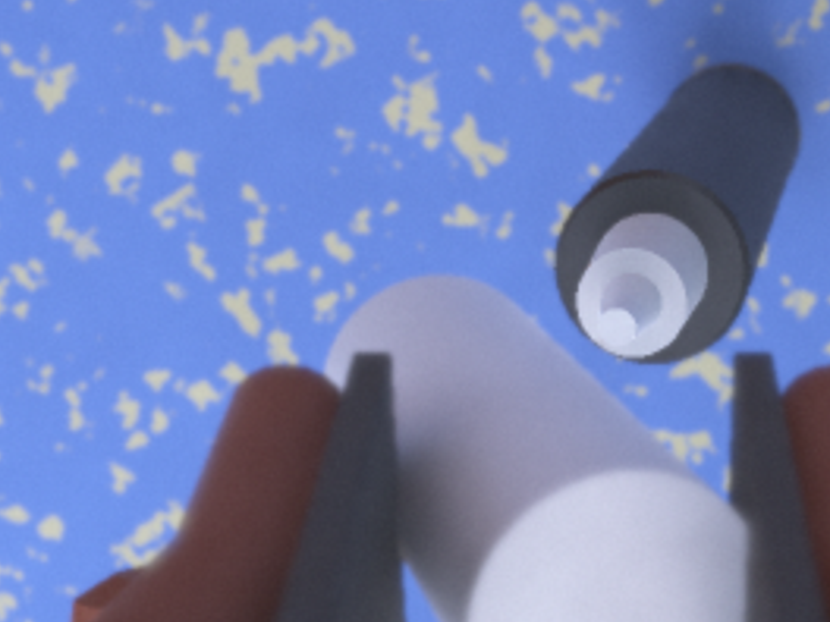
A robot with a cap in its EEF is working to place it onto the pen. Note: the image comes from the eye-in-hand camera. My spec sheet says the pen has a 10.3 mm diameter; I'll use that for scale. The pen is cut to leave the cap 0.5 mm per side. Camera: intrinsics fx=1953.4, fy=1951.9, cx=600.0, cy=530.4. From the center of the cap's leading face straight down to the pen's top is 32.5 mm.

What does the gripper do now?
Swing the cap's tail end 26° left, pivoting on its leading end. Shift the cap 7.0 mm right and 4.0 mm down in the image. Then slide it straight on.
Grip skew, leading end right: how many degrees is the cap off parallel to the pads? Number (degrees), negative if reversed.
-17
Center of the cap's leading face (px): [435, 385]
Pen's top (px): [617, 327]
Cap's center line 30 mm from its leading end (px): [570, 556]
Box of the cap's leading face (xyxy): [321, 273, 545, 492]
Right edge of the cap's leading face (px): [545, 375]
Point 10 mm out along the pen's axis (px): [598, 360]
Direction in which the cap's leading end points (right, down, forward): [-0.30, -0.35, 0.89]
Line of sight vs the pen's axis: 16°
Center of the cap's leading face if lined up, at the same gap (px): [544, 450]
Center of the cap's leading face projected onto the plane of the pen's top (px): [529, 275]
